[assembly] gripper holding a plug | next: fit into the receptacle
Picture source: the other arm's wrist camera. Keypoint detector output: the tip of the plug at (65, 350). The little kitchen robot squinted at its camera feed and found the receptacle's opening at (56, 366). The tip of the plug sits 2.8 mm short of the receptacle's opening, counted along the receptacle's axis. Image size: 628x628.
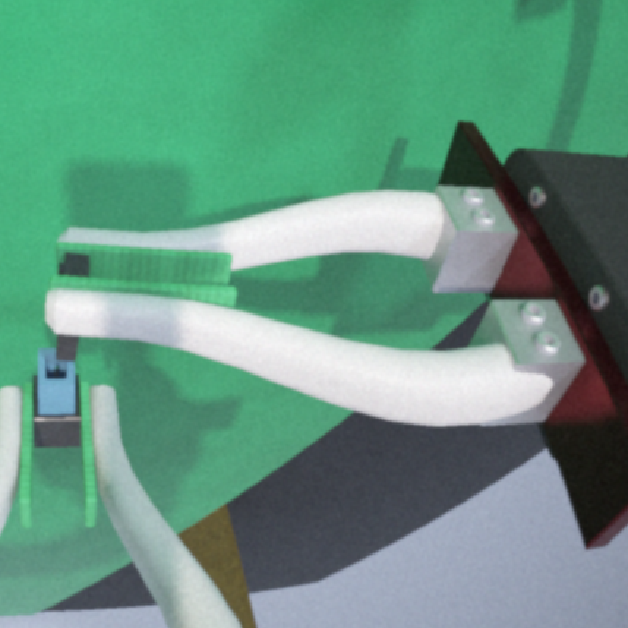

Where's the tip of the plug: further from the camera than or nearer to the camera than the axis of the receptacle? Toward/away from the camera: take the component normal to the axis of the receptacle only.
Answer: further

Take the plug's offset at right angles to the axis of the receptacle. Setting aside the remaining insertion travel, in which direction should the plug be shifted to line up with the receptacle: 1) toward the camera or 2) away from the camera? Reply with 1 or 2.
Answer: 1

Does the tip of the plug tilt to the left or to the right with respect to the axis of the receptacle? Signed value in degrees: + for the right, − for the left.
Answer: -5

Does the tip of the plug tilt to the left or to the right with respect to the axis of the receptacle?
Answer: left

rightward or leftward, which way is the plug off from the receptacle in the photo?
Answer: rightward

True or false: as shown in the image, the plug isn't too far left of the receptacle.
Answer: True

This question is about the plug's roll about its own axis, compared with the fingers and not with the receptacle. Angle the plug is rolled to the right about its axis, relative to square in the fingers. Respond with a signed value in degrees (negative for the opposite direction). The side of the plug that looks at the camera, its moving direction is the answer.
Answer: +5

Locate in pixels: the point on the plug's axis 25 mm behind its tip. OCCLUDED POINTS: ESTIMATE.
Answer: (76, 269)

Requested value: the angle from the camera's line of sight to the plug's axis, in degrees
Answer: 41°

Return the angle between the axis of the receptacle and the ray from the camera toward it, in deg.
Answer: 39°

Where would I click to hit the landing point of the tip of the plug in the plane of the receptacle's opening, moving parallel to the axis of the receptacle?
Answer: (65, 358)
